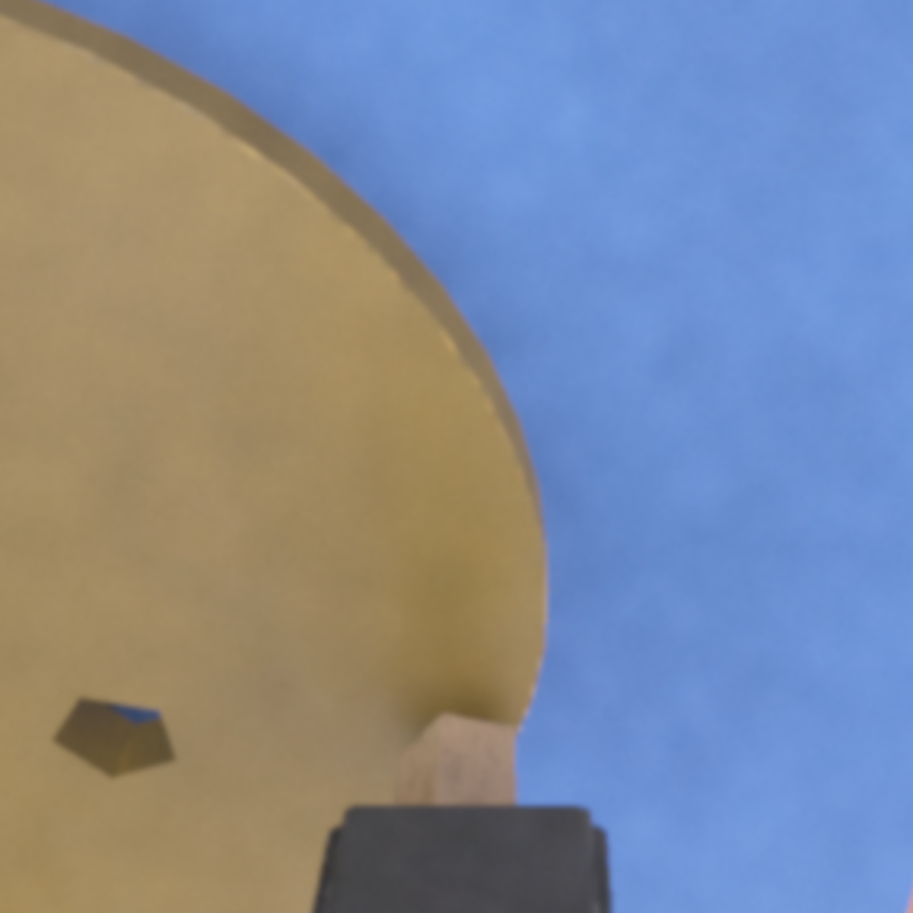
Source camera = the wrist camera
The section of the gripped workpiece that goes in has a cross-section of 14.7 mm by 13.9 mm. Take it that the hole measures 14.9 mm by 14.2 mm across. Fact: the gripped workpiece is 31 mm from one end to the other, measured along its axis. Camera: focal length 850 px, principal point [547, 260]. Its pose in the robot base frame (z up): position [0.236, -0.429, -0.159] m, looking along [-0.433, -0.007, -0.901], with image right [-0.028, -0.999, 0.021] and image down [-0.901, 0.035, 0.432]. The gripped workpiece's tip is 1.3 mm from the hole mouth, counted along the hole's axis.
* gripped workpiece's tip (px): [463, 749]
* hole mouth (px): [116, 738]
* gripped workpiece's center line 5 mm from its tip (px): [462, 789]
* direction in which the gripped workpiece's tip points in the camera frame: [-0.05, -0.40, 0.91]
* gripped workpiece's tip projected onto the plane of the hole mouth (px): [464, 739]
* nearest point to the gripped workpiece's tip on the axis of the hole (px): [111, 748]
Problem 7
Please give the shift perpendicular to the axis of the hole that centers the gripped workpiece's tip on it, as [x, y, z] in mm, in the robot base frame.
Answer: [2.7, 42.1, 0.0]
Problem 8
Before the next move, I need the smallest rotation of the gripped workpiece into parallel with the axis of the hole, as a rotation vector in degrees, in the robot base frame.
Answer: [-2, -2, 0]
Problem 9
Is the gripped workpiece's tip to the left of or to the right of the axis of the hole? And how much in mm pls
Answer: right, 41 mm
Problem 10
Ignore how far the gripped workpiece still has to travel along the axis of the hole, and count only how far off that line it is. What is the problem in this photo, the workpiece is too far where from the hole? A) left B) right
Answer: B
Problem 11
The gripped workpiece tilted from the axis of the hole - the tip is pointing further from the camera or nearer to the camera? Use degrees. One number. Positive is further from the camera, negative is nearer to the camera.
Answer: 2
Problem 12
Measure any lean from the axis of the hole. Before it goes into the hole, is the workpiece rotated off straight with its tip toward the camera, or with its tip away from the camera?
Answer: It's rotated with its tip away from the camera.
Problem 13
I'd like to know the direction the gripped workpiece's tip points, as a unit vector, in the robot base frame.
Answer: [-0.03, 0.03, -1.00]
